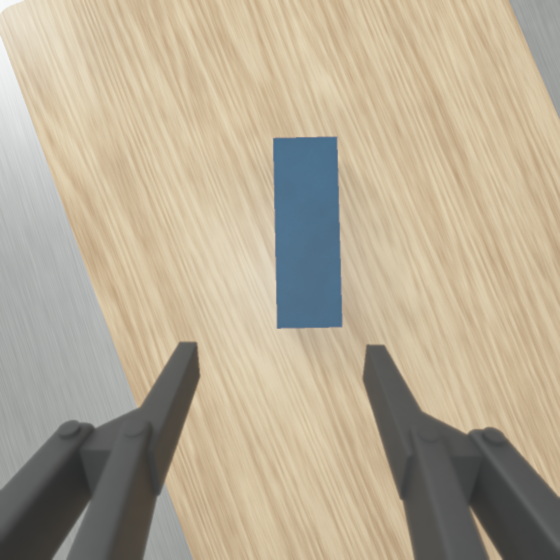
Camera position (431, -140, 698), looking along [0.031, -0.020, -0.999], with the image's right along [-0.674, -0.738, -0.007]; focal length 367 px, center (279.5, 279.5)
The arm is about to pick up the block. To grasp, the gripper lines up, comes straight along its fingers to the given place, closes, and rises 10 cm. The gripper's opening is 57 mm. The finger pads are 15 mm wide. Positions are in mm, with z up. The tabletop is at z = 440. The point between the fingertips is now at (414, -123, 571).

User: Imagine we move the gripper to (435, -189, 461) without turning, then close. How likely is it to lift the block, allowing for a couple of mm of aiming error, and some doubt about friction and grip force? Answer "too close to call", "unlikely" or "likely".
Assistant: unlikely
